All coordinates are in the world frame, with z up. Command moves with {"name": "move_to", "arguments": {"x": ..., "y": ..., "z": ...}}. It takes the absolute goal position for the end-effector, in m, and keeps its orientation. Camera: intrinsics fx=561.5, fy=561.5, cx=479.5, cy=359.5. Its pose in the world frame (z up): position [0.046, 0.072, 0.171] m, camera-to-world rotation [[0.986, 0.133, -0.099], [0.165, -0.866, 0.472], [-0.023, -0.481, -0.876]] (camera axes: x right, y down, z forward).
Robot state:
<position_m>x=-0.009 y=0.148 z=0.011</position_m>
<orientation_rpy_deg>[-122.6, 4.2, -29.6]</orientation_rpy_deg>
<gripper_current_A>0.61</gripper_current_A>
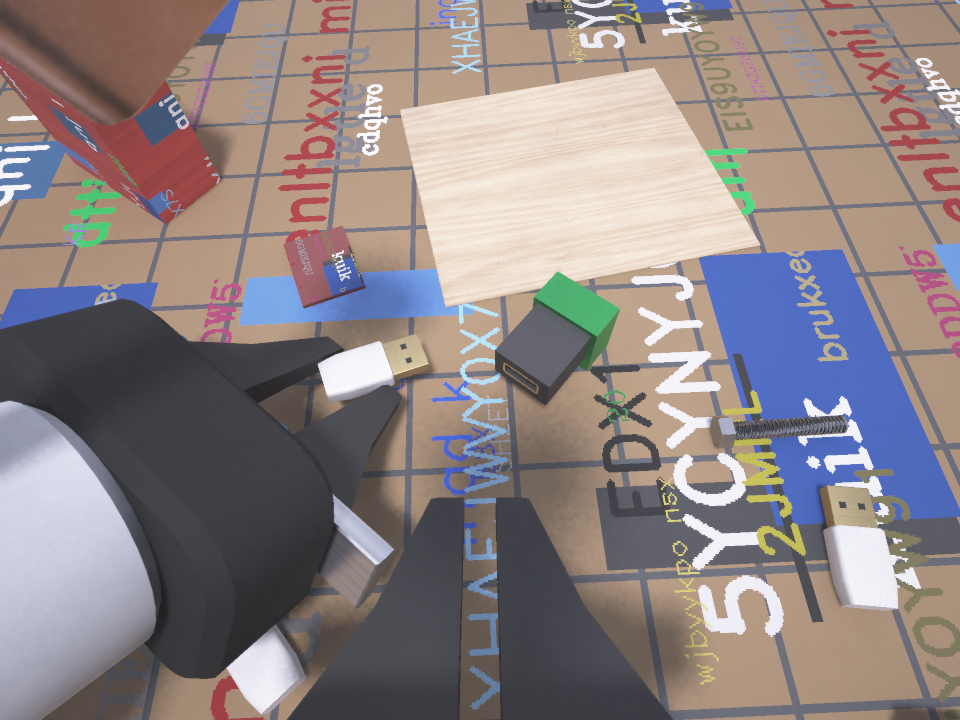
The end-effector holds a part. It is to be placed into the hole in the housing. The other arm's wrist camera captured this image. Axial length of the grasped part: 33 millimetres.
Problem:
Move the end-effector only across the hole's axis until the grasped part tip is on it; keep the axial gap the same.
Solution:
{"name": "move_to", "arguments": {"x": 0.018, "y": 0.133, "z": 0.012}}
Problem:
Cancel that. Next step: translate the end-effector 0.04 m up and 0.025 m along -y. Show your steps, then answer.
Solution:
Now at x=-0.009 y=0.148 z=0.011
Move by x=0.000 y=-0.025 z=0.040
x: -0.009 + 0.000 = -0.009
y: 0.148 - 0.025 = 0.123
z: 0.011 + 0.040 = 0.051
=> {"name": "move_to", "arguments": {"x": -0.009, "y": 0.123, "z": 0.051}}
